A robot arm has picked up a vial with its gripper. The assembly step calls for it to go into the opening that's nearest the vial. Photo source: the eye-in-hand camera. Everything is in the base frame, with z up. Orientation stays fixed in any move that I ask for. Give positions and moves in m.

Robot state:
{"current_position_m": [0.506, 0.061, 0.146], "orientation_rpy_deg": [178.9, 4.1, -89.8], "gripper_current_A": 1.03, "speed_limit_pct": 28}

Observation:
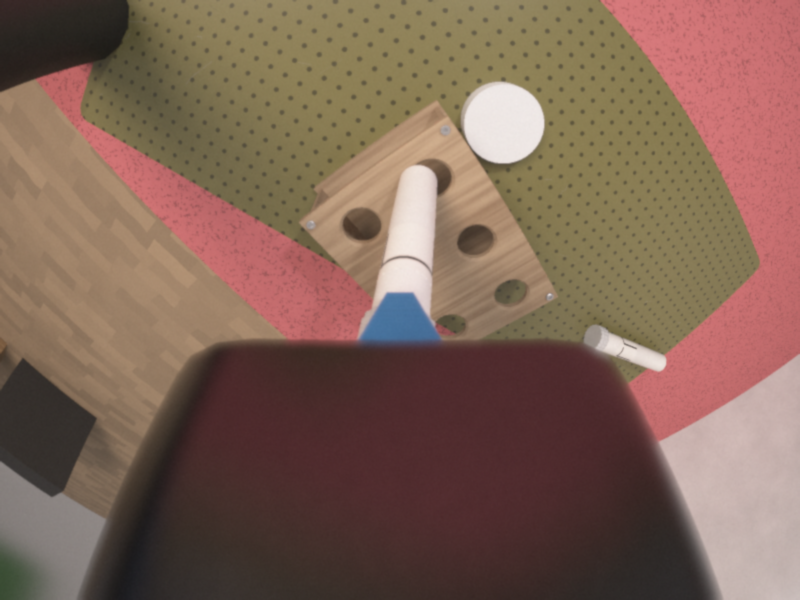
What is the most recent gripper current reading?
1.03 A
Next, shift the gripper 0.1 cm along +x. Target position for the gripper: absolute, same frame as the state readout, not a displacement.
[0.507, 0.061, 0.146]
